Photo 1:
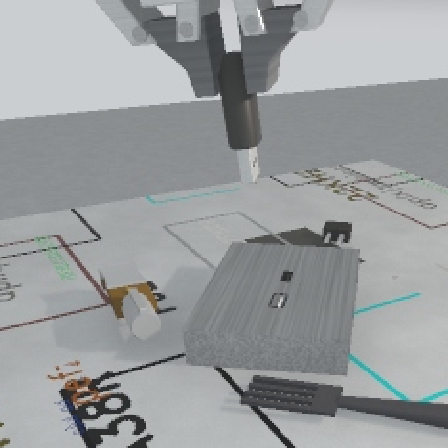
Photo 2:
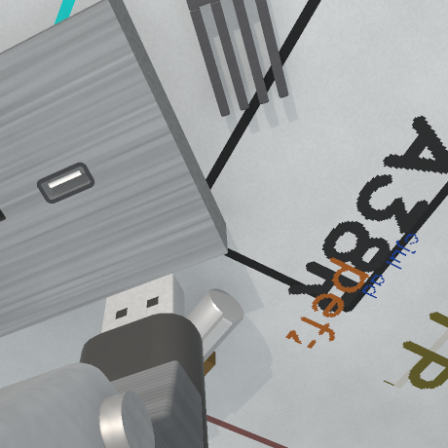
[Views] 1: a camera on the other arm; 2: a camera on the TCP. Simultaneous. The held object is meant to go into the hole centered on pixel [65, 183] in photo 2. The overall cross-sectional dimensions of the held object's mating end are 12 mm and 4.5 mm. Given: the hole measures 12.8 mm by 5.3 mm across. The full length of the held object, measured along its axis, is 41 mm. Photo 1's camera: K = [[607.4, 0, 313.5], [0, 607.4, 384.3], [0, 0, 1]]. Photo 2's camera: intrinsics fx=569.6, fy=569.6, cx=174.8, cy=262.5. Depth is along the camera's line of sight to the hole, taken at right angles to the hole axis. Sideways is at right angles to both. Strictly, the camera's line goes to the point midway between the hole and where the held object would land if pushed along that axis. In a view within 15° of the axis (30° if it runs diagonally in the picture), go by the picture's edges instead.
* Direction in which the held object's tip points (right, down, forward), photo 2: [0.00, -0.58, 0.81]
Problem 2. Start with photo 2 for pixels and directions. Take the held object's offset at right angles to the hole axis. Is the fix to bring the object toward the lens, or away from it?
Away from the lens, 17.1 mm.
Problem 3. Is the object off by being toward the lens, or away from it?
Toward the lens, 17.1 mm.
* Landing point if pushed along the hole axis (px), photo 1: (257, 329)
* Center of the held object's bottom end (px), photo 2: (145, 294)
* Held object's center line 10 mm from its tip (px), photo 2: (142, 337)
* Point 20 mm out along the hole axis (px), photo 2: (47, 216)
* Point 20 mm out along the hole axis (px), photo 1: (277, 259)
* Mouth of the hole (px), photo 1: (278, 300)
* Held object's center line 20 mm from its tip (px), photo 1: (242, 120)
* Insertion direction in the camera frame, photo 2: [0.05, -0.51, 0.86]
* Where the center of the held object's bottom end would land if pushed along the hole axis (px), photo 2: (167, 158)
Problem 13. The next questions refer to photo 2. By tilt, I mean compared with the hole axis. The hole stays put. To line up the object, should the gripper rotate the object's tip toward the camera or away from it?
Rotate the tip 3.6° away from the camera.
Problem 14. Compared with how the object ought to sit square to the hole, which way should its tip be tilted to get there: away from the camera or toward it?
Away from the camera
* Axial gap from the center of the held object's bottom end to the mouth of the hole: 63.3 mm
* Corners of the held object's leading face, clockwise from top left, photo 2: (105, 297), (173, 272), (184, 292), (119, 316)
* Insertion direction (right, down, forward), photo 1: [-0.01, 0.82, 0.57]
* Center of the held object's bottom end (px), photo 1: (250, 178)
